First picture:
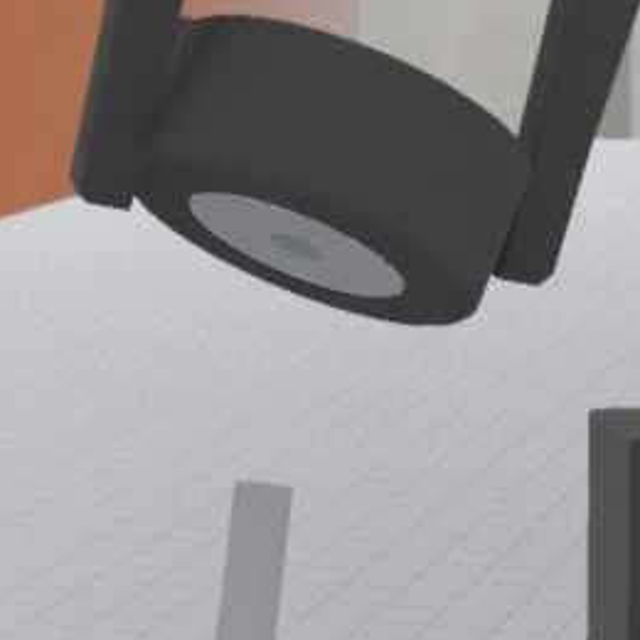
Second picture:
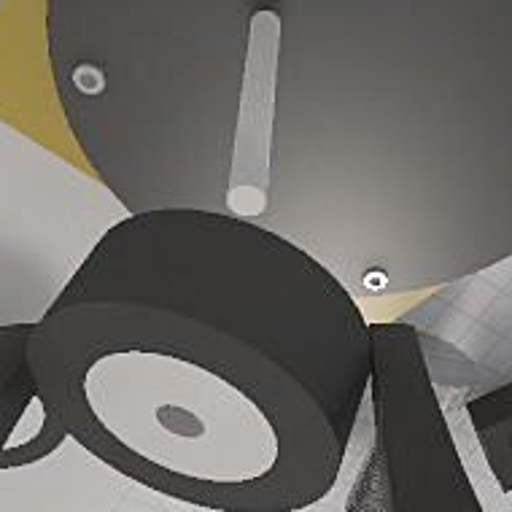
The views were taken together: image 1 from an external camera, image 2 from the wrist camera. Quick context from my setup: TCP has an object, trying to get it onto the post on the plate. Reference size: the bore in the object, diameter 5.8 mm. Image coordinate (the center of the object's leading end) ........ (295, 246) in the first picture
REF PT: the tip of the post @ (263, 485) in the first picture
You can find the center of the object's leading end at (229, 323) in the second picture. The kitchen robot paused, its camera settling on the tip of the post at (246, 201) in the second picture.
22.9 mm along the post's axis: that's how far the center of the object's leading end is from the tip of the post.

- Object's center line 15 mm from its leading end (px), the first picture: (352, 108)
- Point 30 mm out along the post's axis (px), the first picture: (302, 172)
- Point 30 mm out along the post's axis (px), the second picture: (228, 363)
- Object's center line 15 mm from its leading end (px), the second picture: (180, 420)
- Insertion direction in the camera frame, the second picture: [0.00, -0.71, 0.71]
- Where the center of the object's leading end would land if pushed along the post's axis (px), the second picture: (243, 205)
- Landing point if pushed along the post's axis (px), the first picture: (266, 486)
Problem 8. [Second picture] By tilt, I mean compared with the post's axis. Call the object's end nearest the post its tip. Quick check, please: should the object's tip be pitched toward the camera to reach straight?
No
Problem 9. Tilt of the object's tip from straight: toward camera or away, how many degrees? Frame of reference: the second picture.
Toward, 3°
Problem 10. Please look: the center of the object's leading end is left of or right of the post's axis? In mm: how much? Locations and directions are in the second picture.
Left, 0.4 mm
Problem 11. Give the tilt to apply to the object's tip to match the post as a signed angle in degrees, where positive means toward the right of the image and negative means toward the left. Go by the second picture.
-16°
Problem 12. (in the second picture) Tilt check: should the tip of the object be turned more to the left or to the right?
left
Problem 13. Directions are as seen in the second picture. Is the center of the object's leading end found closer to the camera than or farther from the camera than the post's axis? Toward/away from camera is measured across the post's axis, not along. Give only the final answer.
Farther
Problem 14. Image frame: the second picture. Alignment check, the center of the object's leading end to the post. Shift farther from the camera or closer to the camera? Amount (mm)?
Closer, 0.8 mm
